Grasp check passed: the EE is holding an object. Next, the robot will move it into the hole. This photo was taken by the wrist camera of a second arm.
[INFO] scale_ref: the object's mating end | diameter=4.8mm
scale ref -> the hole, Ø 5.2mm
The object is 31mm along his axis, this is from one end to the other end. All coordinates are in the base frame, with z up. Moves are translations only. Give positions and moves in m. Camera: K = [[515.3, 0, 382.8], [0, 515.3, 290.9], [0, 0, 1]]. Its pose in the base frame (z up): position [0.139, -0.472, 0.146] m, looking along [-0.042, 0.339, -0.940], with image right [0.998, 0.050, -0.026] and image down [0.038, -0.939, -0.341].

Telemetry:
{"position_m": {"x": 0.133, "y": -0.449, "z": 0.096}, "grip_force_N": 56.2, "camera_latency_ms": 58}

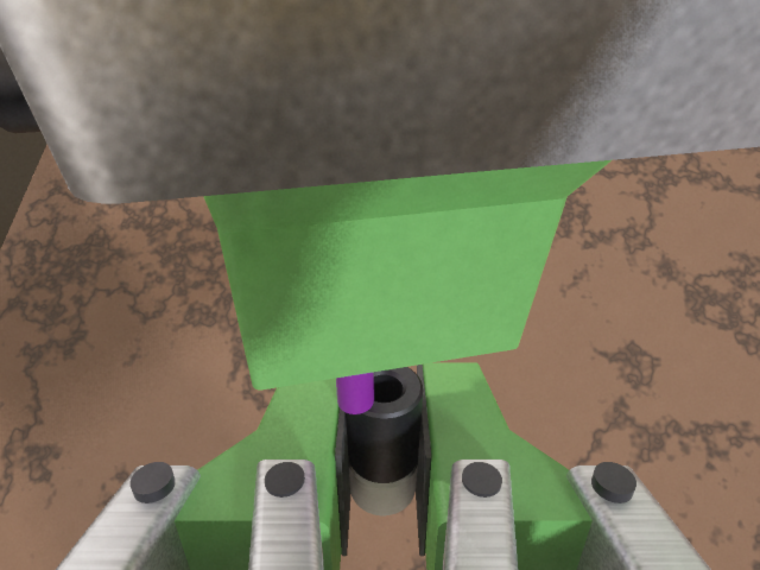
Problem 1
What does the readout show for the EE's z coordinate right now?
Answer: 0.096

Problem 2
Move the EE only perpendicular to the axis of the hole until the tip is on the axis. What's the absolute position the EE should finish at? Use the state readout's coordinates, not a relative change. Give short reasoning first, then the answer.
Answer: Now at {"x": 0.133, "y": -0.449, "z": 0.096}
Move by {"x": 0.004, "y": 0.002, "z": -0.002}
x: 0.133 + 0.004 = 0.137
y: -0.449 + 0.002 = -0.447
z: 0.096 - 0.002 = 0.094
Answer: {"x": 0.137, "y": -0.447, "z": 0.094}

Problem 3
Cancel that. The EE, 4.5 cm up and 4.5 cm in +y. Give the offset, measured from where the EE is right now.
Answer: {"x": 0.000, "y": 0.045, "z": 0.045}
